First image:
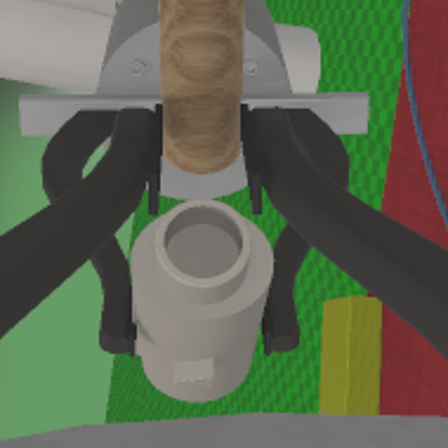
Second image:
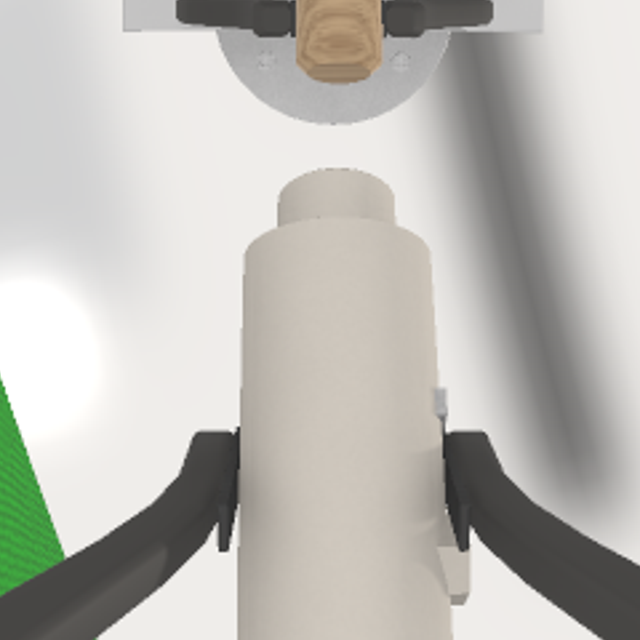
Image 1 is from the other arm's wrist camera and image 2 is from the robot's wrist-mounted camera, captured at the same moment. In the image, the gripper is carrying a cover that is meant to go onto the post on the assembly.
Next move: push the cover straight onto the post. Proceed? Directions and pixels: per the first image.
No. Swing the cover's rear end 20° toward the camera, pivoting on its leading end. Shift the cover 3 mm away from the camera. Then guide it straight on.
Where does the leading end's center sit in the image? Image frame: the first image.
(203, 241)
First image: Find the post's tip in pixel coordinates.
(201, 154)
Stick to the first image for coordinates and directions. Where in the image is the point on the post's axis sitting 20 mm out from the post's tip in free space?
(201, 238)
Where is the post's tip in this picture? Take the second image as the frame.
(339, 73)
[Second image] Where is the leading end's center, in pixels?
(336, 200)
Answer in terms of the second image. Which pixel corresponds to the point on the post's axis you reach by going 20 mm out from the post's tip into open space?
(339, 210)
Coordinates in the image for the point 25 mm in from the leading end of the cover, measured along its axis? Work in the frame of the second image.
(339, 360)
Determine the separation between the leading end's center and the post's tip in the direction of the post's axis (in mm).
18 mm
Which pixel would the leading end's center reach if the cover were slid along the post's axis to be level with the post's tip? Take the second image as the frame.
(336, 79)
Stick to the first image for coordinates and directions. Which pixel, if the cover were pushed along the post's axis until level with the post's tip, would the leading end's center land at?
(203, 165)
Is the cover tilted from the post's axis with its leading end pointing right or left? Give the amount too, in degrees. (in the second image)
Left, 1°
